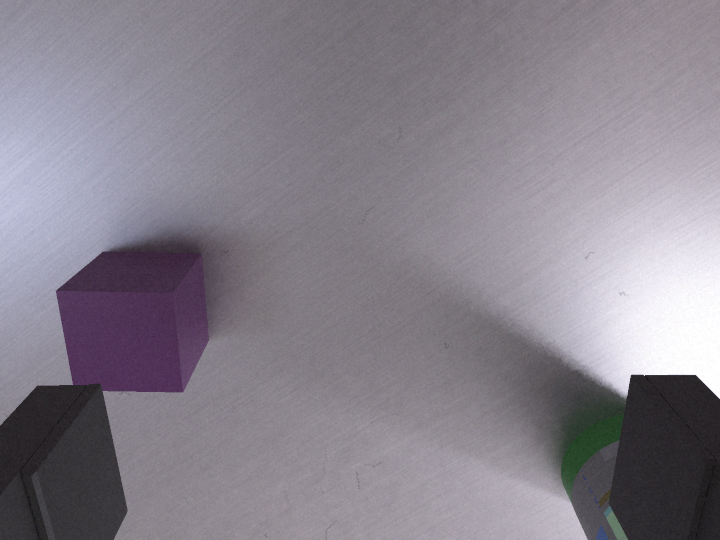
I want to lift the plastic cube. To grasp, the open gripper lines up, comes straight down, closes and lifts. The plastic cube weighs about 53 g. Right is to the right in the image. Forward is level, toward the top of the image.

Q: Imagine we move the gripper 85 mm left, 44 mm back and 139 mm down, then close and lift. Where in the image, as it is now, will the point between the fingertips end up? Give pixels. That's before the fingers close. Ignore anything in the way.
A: (143, 309)

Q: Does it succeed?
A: Yes.

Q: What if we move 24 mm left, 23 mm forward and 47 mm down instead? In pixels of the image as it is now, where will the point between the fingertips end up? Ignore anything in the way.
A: (246, 202)

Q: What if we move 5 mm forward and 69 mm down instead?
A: (363, 250)

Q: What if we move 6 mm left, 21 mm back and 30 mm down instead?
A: (336, 432)

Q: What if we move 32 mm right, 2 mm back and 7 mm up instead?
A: (609, 486)
